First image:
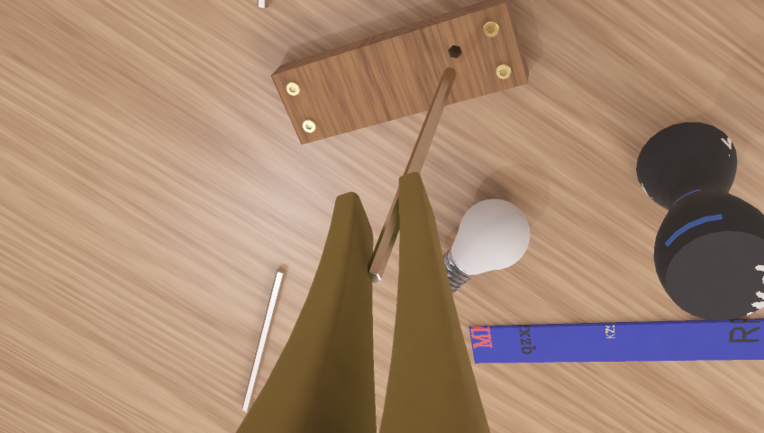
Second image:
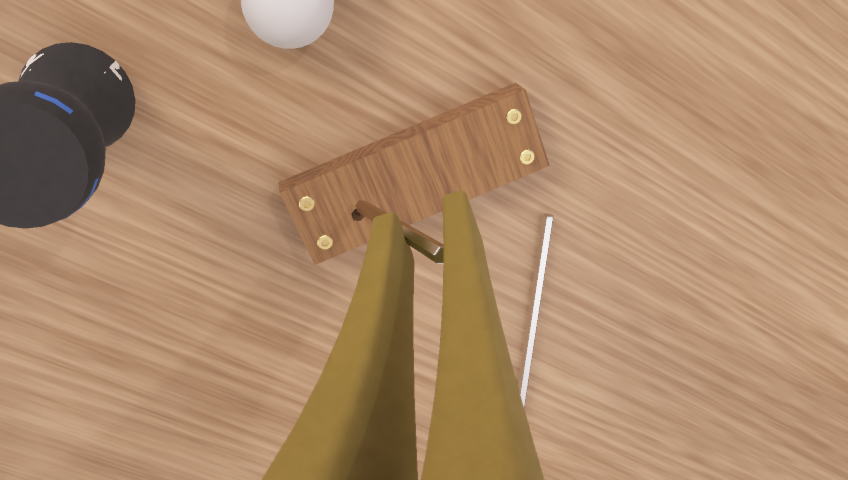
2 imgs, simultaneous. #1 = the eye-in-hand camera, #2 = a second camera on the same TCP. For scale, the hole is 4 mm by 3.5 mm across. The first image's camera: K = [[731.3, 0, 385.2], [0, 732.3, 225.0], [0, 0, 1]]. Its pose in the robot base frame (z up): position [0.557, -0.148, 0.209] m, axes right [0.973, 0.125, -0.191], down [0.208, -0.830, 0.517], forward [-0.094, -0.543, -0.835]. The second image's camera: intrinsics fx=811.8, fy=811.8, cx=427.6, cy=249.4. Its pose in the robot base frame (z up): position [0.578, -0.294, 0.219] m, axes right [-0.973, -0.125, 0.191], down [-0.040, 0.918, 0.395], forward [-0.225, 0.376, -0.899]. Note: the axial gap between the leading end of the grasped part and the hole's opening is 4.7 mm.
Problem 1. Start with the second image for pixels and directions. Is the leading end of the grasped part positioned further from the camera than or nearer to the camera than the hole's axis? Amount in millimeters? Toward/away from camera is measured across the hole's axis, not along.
Nearer, 4 mm

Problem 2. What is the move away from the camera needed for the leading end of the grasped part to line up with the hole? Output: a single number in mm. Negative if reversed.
4

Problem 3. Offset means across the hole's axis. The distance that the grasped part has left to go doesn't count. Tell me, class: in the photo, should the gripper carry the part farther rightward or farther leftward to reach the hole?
It should carry it farther leftward.

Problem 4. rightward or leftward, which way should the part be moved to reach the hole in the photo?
leftward

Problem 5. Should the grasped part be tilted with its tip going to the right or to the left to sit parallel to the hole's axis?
Right

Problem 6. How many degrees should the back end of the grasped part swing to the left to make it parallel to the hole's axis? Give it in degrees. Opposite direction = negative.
8

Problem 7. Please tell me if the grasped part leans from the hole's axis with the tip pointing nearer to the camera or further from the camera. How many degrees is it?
Further, 12°

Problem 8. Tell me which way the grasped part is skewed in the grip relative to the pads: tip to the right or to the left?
Left

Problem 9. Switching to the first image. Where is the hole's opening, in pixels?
(455, 51)

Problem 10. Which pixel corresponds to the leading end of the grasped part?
(450, 72)

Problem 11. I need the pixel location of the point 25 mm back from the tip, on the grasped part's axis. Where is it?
(430, 125)

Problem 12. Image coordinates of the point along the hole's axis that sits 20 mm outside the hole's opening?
(446, 76)

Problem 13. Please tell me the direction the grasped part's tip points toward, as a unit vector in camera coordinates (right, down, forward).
[0.27, -0.69, 0.67]

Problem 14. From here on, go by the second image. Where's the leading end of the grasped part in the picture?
(361, 206)

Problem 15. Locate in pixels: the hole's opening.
(358, 214)

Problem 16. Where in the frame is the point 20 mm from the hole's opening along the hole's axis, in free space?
(367, 242)

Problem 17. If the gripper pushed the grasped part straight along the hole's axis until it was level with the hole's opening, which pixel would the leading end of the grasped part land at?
(359, 200)

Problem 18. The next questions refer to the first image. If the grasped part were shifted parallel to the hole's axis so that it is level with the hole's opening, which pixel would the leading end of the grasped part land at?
(452, 66)
